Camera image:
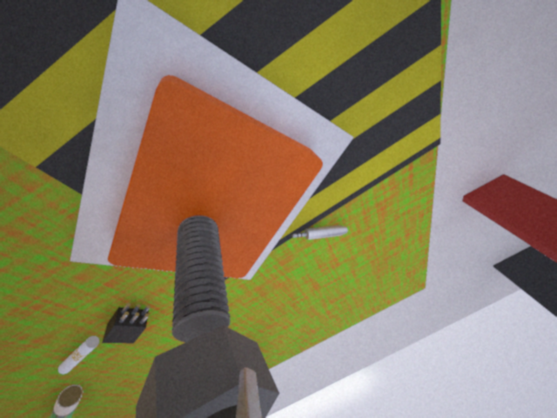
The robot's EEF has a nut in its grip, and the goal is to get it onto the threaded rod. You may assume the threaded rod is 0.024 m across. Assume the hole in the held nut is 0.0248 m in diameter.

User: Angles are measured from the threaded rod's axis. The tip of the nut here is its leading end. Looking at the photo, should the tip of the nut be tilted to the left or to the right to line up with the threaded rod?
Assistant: To the right.
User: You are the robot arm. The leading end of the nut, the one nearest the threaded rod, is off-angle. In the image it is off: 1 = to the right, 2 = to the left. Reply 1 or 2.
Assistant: 2
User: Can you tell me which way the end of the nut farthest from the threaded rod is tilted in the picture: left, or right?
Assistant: Right
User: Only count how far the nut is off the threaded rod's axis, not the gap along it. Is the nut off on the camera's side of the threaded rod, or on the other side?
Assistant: the other side
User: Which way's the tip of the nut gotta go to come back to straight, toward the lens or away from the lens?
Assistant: Toward
